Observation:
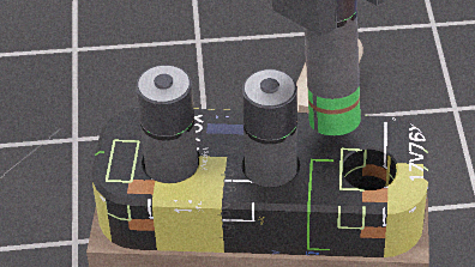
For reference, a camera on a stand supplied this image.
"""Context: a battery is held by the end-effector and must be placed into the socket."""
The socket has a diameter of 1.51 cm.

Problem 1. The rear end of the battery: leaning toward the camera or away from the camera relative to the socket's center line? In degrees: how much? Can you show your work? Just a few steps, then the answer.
If it were straight, the battery would be seen about 43° from end-on
It's seen about 53° from end-on
Its rear end leans 53 - 43 = 10° away from the camera, so its tip points toward the camera
Answer: Away, 10 deg

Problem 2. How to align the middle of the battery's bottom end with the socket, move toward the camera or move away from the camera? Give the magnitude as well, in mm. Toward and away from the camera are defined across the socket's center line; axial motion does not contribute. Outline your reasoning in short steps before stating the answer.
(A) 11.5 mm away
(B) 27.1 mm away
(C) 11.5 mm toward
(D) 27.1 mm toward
Tip at (334,121), socket at (369,168)
Gap along the axis ≈ 6.3 mm
Pushed straight in, it lands at (334,136)
Its miss has a component of 30.8 px away from the camera
Scale that way ≈ 2.68 px/mm
Offset = 30.8 / 2.68 = 11.5 mm
Answer: C

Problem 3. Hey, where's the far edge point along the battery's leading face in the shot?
(336,105)

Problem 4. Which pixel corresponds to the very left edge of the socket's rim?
(342,167)

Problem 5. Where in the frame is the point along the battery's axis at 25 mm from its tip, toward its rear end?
(331,47)

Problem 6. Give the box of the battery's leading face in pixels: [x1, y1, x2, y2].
[309, 106, 360, 136]

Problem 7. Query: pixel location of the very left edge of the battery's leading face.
(309,121)

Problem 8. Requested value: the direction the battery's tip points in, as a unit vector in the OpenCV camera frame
[-0.01, 0.81, 0.58]

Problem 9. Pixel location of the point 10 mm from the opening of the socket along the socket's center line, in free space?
(371,144)

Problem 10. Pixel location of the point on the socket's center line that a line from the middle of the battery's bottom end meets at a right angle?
(370,153)

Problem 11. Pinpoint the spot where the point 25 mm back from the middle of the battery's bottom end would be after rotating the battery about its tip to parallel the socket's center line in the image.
(336,57)

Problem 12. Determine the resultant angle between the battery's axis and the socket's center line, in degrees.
11 deg
